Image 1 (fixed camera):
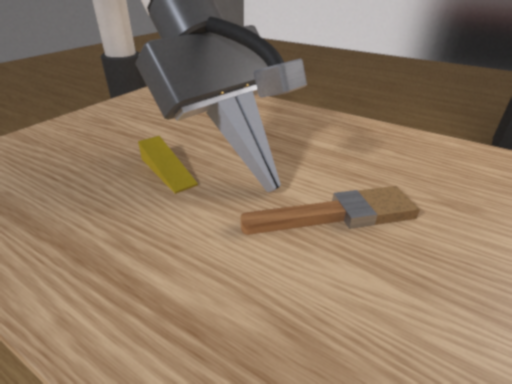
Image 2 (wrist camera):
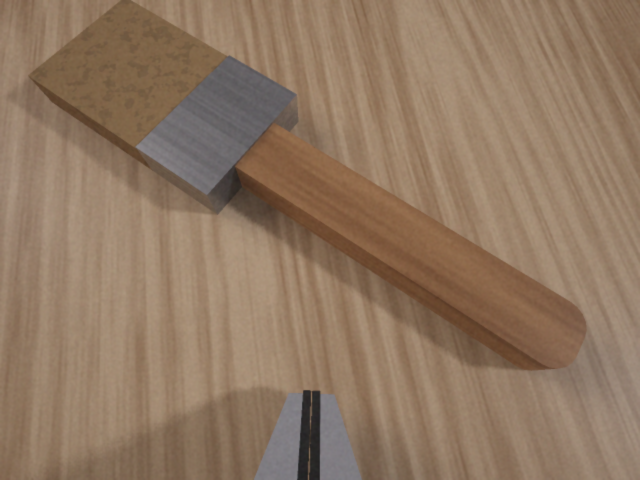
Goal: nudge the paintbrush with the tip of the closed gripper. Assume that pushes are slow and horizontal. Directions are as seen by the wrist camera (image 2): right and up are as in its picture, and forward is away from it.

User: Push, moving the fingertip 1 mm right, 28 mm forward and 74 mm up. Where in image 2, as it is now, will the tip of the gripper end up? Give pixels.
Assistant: (315, 131)

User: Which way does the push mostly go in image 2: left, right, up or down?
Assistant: up

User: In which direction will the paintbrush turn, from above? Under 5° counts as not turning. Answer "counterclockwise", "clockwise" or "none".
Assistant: counterclockwise
